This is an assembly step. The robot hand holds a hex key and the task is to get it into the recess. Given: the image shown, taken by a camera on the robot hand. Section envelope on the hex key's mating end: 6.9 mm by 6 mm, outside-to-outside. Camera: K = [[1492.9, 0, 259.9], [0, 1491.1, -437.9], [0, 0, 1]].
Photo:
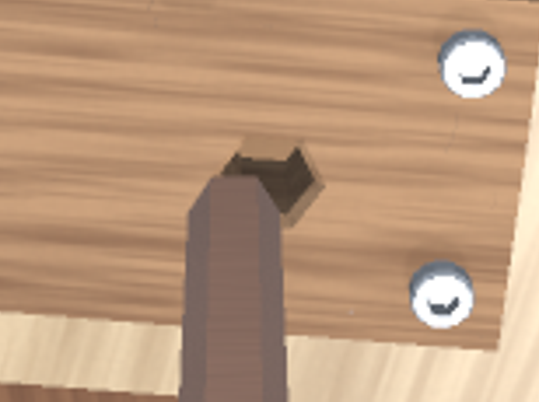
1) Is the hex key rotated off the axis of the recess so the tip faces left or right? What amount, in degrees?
1° left
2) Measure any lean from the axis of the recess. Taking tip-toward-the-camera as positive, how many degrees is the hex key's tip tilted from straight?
2 degrees
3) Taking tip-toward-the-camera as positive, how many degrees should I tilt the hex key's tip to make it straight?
-2 degrees
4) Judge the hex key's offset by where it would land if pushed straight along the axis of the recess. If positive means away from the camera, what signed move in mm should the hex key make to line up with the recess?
+4.0 mm
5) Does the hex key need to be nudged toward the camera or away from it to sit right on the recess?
Away from it
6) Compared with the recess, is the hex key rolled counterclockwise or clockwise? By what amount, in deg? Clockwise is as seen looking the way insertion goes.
5° counterclockwise
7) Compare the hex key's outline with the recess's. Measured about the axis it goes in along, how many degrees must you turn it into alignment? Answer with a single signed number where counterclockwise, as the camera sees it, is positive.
-5 degrees
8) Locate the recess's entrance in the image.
(267, 181)
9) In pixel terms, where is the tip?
(234, 208)
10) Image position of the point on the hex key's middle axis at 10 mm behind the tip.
(233, 303)
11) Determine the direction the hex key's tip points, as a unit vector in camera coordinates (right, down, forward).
[-0.02, -0.23, 0.97]
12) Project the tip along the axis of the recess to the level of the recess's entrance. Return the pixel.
(235, 137)
